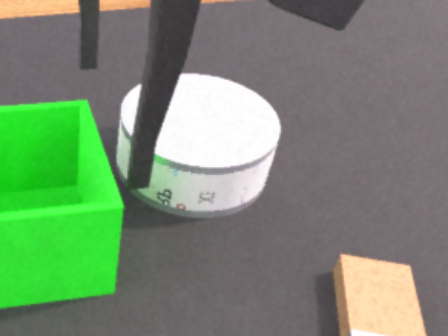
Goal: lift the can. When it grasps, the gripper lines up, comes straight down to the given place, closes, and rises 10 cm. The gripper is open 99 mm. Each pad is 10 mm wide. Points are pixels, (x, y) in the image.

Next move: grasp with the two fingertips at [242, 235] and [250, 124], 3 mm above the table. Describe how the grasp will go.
It slips out as the fingers close.
